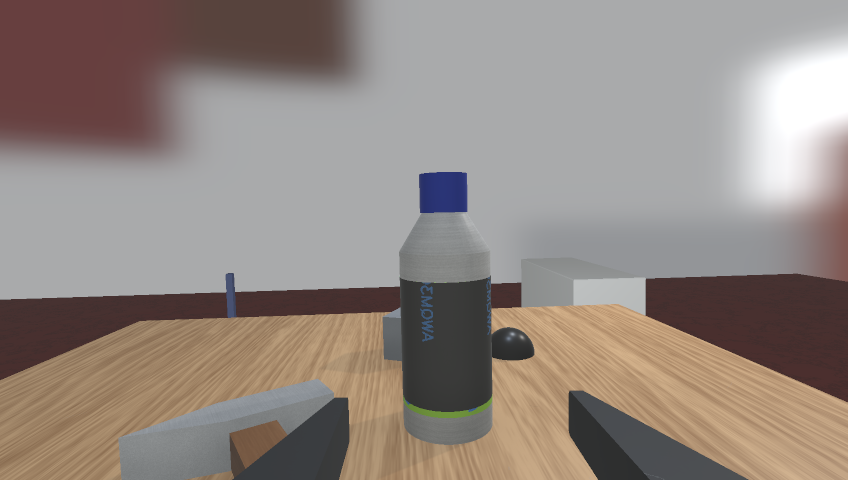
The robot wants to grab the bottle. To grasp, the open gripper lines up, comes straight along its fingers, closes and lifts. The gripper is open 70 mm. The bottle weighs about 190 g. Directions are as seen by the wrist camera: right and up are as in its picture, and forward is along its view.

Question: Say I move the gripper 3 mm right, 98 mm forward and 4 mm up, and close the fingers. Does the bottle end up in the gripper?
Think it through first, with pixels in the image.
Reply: Open fingertips: [385, 336] and [514, 332]
Their height above the table: 60 mm
Way in: clear.
The fingers overlap it by 3 mm from their tips.
They only catch its edge, so the first finger pushes it aside.
Answer: No

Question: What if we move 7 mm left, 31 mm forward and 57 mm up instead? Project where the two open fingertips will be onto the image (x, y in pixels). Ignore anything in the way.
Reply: [344, 240] and [523, 235]

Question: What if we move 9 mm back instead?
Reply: [343, 431] and [578, 424]

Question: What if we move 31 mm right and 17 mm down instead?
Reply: [445, 471] and [664, 464]
